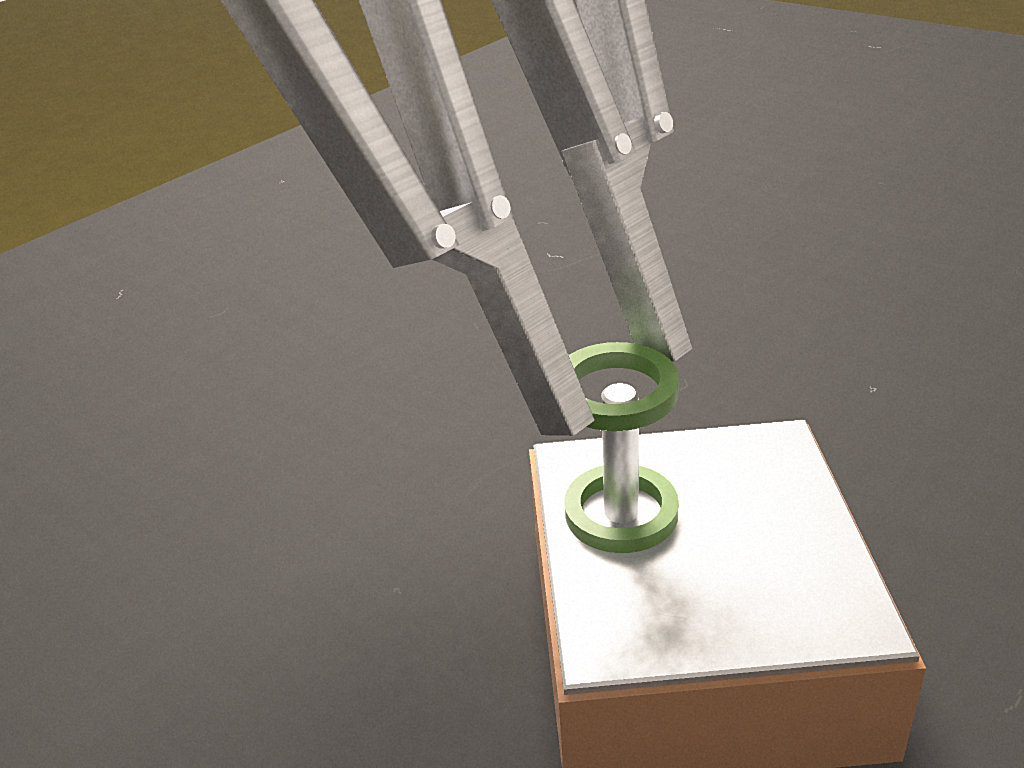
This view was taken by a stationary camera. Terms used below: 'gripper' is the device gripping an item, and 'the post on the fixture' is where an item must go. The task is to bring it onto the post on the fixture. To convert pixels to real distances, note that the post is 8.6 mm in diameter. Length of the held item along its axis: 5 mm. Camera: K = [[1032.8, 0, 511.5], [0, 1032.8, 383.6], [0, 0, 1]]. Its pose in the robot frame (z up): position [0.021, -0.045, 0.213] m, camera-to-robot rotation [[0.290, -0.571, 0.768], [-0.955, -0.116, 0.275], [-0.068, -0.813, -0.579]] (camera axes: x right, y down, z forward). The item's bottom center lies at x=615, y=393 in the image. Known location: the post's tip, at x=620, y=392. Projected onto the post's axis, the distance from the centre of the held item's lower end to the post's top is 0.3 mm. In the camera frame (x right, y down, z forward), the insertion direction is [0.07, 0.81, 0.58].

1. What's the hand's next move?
It's lined up and straight, so guide it straight on.

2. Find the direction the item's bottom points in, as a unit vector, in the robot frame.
[0.01, -0.01, -1.00]

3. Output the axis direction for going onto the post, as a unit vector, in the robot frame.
[0.00, 0.00, -1.00]

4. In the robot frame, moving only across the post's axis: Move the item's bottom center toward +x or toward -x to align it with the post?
+x

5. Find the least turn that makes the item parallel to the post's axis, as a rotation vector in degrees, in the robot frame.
[0, 1, 0]

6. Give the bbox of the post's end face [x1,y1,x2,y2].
[604, 383, 635, 401]

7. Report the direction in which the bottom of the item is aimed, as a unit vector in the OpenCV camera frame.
[0.08, 0.81, 0.59]

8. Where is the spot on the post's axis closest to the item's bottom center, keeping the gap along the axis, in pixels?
x=620, y=391

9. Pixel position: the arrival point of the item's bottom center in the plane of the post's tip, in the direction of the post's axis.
x=615, y=394
